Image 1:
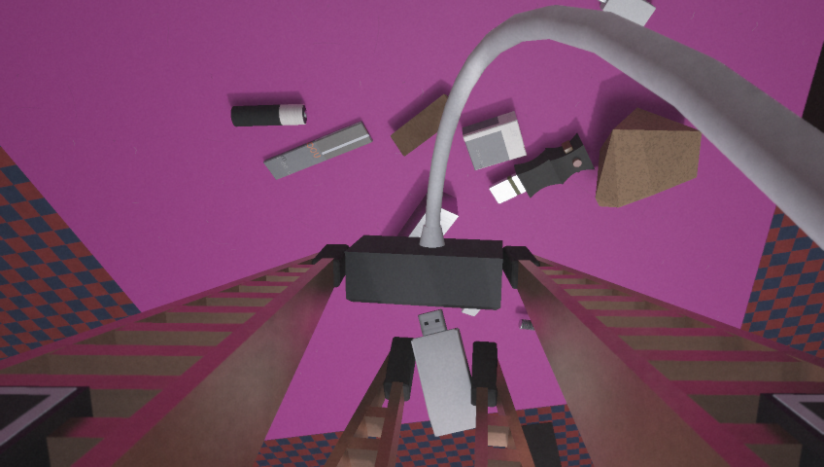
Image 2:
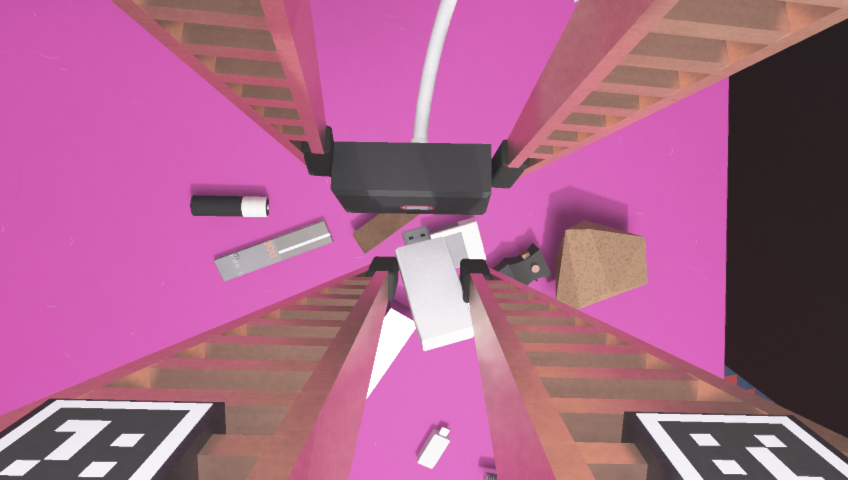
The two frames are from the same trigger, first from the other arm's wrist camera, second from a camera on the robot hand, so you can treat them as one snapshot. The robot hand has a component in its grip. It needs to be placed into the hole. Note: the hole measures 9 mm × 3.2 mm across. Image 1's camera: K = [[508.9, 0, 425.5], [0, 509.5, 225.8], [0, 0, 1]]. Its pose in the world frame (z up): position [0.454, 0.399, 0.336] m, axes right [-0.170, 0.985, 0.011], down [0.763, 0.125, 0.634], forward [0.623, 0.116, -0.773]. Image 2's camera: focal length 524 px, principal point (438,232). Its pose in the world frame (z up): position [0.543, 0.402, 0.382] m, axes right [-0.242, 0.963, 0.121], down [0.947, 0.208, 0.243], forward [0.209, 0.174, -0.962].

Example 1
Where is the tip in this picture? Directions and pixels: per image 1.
(429,311)
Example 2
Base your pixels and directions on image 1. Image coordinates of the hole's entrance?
(431,293)
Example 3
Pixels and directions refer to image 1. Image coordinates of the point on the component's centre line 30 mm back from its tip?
(453,406)
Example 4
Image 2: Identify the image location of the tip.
(414,230)
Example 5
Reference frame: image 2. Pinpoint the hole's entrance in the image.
(417,207)
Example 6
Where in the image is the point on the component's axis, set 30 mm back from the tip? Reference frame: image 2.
(441,316)
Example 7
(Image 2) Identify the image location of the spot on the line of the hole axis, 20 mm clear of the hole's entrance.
(415,272)
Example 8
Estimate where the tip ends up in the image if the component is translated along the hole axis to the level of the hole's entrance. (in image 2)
(415,208)
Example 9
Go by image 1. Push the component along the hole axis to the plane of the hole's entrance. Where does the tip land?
(430,291)
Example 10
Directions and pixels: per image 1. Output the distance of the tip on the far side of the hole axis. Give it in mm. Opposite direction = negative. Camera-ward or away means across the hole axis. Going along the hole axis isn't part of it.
1
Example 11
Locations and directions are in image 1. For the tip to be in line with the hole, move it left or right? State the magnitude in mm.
right, 1 mm
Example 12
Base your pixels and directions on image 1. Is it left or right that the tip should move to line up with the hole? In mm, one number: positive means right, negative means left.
1
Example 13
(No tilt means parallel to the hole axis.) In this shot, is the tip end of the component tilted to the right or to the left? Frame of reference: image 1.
It's tilted to the left.
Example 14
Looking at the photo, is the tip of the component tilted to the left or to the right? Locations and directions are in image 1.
To the left.
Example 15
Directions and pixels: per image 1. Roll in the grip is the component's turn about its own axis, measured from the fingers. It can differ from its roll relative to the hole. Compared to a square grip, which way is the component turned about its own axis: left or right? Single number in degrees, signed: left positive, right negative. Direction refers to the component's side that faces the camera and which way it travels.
3
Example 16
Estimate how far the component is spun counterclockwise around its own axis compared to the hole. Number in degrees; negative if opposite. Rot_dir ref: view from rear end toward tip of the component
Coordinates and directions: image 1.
-2
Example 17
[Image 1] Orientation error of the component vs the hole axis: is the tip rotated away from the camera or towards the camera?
away
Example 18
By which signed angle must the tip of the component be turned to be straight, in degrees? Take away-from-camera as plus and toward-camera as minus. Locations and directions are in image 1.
-23°
